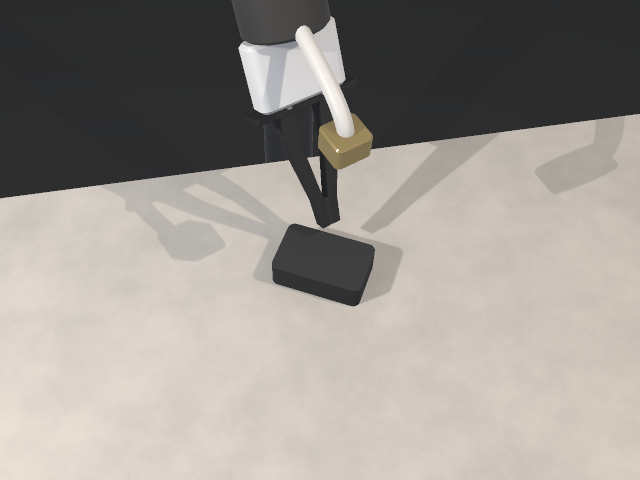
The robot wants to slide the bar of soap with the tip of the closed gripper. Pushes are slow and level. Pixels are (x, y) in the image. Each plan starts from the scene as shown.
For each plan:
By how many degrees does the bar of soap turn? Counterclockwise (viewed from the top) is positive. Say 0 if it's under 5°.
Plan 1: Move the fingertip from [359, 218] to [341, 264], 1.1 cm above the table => -25
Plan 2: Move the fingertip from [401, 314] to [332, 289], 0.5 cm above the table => -25
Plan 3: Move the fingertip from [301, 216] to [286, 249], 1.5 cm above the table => 27
